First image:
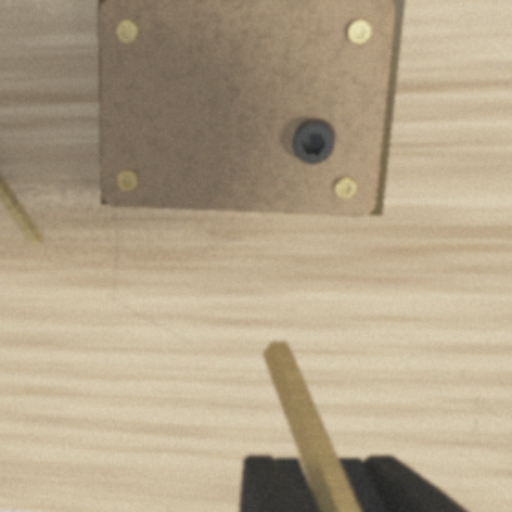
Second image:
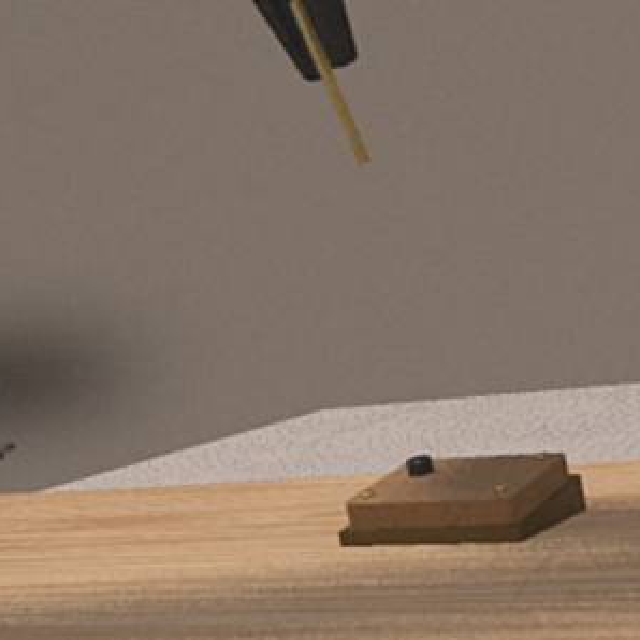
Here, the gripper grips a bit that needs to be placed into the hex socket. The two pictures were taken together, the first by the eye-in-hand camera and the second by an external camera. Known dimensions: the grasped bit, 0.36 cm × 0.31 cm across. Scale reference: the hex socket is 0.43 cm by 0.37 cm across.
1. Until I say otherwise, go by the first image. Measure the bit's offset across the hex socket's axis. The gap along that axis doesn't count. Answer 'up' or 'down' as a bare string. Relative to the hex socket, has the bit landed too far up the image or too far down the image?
down
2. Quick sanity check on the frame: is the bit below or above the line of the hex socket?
Below
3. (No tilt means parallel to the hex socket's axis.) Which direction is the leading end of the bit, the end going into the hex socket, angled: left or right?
left
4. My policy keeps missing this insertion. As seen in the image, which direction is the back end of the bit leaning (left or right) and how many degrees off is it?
Right, 13 degrees
